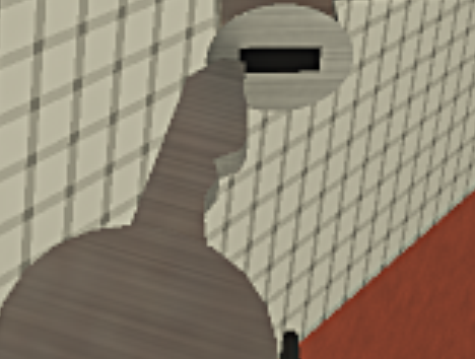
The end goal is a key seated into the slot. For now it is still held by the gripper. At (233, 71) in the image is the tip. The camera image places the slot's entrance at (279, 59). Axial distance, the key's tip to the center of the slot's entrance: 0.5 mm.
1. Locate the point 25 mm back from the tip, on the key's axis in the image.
(146, 323)
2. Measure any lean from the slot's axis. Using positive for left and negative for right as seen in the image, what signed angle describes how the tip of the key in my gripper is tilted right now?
-18°
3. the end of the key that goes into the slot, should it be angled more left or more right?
left
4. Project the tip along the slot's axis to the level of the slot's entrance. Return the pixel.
(233, 67)
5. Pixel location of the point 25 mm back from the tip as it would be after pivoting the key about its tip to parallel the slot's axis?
(259, 337)
